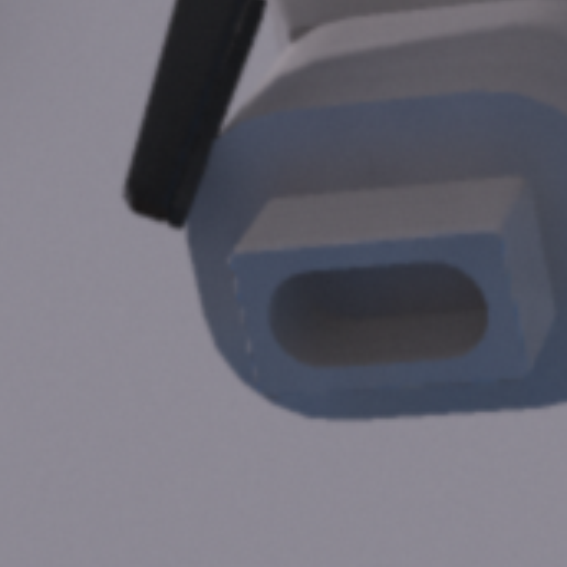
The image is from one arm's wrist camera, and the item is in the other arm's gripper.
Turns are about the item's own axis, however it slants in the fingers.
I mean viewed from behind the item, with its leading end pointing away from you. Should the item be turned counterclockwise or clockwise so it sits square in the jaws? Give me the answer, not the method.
Counterclockwise

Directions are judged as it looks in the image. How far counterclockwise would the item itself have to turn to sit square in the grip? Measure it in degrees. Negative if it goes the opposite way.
-29

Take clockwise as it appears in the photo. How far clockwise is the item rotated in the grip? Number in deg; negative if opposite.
-29

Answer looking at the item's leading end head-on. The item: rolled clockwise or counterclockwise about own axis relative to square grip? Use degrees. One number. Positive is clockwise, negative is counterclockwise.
-29
